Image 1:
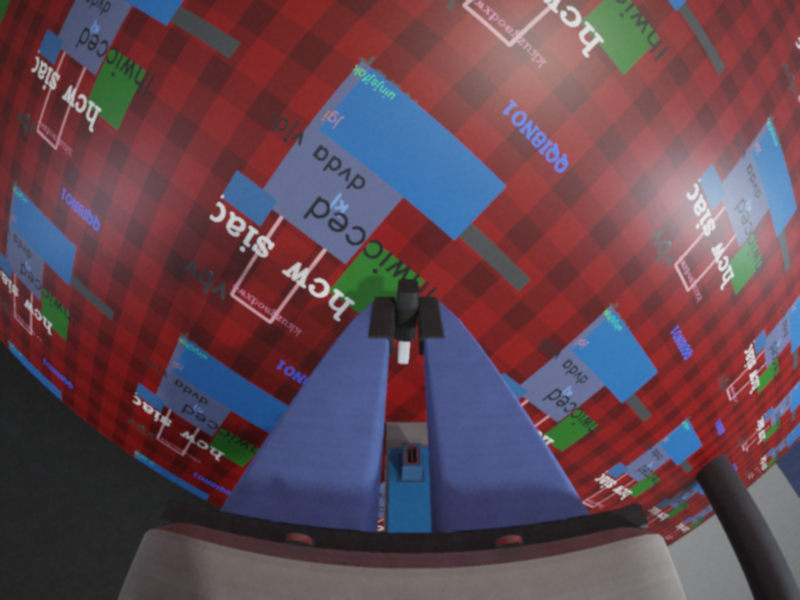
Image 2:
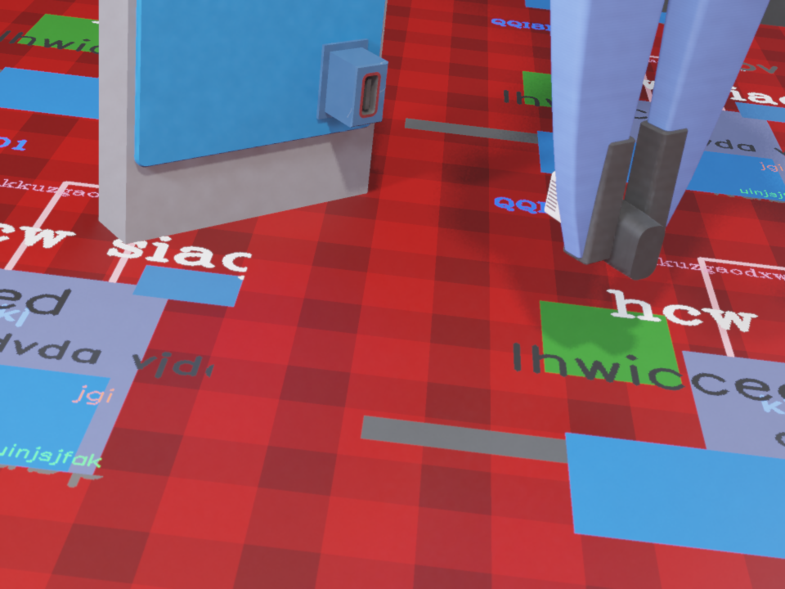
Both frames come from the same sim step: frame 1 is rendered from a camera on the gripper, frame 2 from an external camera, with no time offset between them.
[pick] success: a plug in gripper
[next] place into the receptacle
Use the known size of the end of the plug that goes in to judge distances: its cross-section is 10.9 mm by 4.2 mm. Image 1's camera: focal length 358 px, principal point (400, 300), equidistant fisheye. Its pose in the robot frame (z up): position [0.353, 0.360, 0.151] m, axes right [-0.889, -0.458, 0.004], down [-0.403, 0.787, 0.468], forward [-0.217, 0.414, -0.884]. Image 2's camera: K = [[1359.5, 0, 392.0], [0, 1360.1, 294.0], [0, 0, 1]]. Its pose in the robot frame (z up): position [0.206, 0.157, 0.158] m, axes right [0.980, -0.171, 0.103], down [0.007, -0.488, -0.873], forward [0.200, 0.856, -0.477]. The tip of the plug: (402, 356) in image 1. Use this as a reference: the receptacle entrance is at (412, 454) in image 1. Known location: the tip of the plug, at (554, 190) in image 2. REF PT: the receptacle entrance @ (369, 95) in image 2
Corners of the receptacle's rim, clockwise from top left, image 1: (407, 446), (415, 446), (416, 462), (408, 462)
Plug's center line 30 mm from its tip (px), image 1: (407, 292)
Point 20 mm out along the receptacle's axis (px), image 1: (413, 431)
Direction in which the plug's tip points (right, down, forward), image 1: [-0.06, 0.90, 0.44]
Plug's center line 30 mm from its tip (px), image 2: (638, 247)
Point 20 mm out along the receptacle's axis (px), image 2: (414, 121)
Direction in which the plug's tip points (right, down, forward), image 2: [-0.55, -0.48, 0.69]
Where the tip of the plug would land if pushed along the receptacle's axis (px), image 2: (386, 94)
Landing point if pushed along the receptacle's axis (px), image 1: (401, 453)
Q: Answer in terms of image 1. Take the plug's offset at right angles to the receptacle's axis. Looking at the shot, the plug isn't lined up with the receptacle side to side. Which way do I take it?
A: Right
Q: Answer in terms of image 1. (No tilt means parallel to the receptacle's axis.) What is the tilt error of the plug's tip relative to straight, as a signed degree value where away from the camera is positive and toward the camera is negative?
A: -1.8°
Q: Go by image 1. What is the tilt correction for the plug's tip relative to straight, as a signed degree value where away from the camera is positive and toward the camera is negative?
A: +1.8°
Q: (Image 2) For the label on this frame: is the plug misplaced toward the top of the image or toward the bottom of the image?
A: Top
